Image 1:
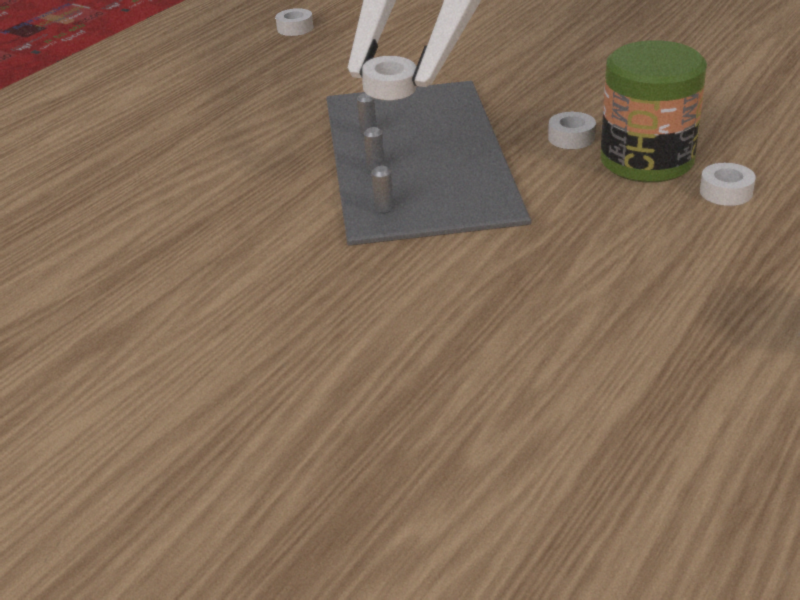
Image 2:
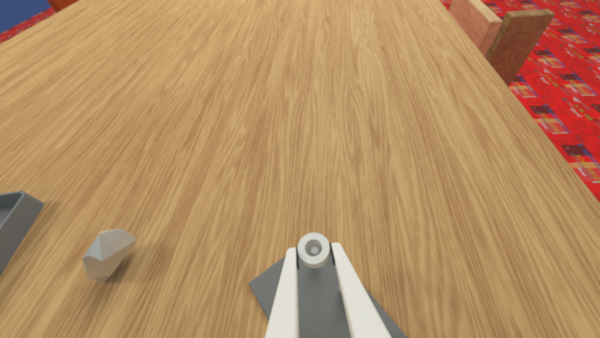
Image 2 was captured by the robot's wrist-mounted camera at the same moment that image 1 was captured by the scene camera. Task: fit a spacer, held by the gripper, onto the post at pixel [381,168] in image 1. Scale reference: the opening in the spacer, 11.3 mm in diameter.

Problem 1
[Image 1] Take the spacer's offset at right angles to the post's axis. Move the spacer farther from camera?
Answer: No
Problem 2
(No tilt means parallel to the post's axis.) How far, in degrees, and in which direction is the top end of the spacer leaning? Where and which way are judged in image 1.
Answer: 3° to the right
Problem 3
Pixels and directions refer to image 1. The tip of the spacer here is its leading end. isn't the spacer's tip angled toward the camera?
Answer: no
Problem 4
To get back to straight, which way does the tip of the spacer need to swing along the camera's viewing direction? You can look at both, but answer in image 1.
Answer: Toward the camera
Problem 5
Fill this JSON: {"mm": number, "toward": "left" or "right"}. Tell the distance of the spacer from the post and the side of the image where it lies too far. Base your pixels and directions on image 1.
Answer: {"mm": 5.6, "toward": "right"}
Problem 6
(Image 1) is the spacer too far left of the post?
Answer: no
